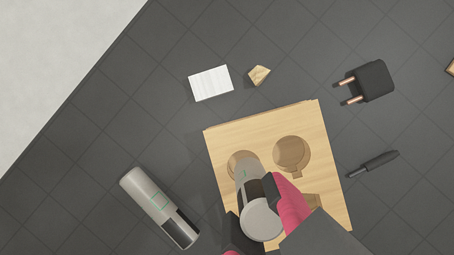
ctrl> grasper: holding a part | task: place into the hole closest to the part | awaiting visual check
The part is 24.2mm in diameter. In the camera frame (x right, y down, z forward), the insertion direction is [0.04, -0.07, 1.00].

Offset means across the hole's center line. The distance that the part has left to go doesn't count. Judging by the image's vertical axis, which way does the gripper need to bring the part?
Up
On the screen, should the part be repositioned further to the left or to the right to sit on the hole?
It should be repositioned further to the left.
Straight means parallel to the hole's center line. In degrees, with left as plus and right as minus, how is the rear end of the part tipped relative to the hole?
-3°
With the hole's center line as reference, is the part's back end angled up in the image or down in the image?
down
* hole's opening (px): (244, 166)
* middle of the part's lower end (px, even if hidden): (248, 171)
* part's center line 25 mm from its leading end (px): (251, 181)
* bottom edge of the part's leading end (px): (248, 183)
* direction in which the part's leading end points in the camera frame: [-0.01, -0.14, 0.99]
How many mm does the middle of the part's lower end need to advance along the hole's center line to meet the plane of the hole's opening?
Unclear when looking along the axis: about 0 to 21 mm. A look from the side would settle it.
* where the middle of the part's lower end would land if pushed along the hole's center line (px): (248, 168)
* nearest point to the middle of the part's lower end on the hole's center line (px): (244, 169)
